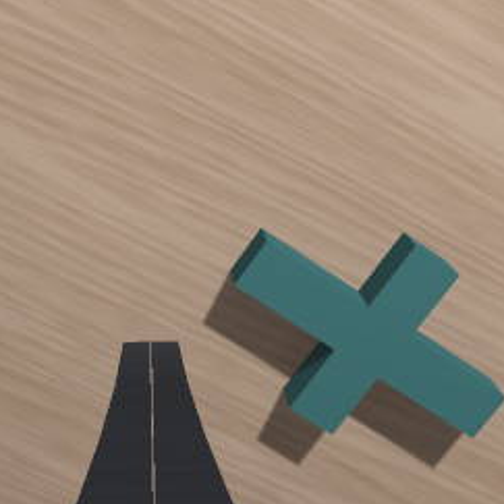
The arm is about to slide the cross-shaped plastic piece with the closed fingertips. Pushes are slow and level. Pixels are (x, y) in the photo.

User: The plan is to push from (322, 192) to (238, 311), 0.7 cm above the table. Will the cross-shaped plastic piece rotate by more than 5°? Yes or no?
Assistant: Yes
